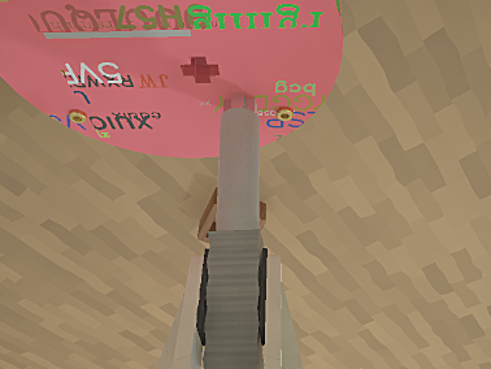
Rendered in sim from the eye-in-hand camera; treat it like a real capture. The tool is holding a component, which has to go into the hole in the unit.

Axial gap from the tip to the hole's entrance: 0 mm
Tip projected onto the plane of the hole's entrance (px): (240, 101)
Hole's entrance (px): (200, 70)
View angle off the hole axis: 49°
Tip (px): (240, 102)

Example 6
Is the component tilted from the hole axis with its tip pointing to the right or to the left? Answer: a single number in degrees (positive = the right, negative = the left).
-1
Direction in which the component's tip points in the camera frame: [0.00, -0.95, 0.31]

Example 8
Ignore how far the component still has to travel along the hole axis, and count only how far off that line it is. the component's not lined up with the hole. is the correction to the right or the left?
to the left

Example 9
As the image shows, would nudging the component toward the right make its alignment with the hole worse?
Yes

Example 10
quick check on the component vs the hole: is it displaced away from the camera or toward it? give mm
away from the camera, 11 mm

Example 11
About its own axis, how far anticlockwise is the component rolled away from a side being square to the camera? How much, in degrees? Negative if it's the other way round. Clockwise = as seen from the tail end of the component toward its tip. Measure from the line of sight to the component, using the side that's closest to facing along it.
9

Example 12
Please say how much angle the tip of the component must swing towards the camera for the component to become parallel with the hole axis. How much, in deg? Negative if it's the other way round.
-1
